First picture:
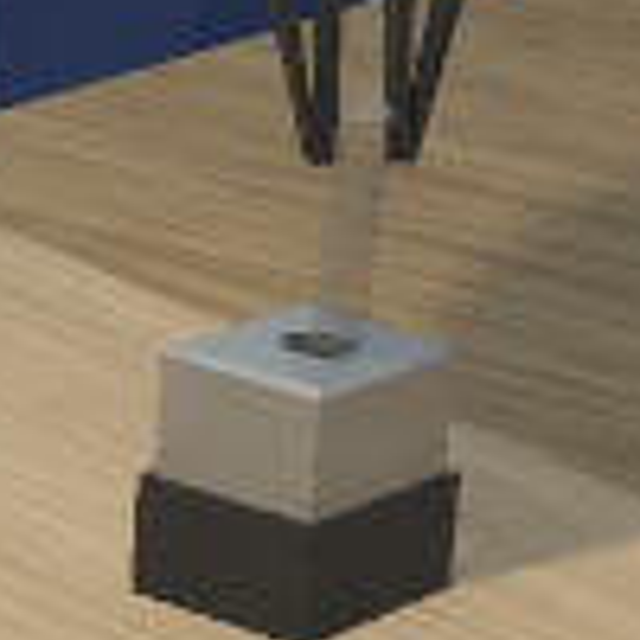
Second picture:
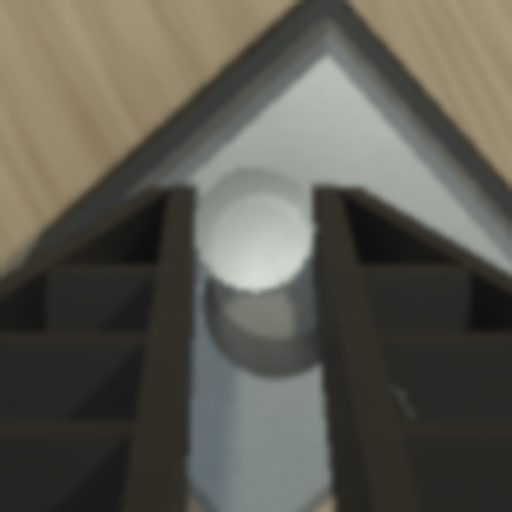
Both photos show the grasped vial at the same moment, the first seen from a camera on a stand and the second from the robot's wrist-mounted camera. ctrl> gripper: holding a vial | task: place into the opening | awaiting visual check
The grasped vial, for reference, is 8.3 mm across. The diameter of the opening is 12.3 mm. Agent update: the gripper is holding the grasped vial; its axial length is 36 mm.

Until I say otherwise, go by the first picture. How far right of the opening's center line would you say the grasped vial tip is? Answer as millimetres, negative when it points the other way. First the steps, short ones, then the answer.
Tip at (334, 340), opening at (318, 344)
Gap along the axis ≈ 2.3 mm
Pushed straight in, it lands at (333, 355)
Its miss has a component of 16.2 px right
Scale that way ≈ 6.79 px/mm
Offset = 16.2 / 6.79 = 2.4 mm
Final answer: 2.4
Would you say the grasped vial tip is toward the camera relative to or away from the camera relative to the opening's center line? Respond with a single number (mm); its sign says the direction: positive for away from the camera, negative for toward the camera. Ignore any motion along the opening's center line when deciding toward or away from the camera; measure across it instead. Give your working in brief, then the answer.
Tip at (334, 340), opening at (318, 344)
Gap along the axis ≈ 2.3 mm
Pushed straight in, it lands at (333, 355)
Its miss has a component of 9.6 px toward the camera
Scale that way ≈ 2.02 px/mm
Offset = 9.6 / 2.02 = 4.8 mm
Final answer: -4.8
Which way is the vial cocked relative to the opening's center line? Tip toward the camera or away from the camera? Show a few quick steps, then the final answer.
If it were straight, the vial would be seen about 73° from end-on
It's seen about 62° from end-on
Its tail end leans 73 - 62 = 11° toward the camera, so its tip points away from the camera
Final answer: away
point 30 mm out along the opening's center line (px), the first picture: (333, 143)
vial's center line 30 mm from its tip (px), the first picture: (359, 152)
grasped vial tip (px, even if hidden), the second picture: (260, 245)
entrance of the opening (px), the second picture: (275, 304)
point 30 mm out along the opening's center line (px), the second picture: (271, 385)
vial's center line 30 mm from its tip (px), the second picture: (255, 231)
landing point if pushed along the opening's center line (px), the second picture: (261, 241)
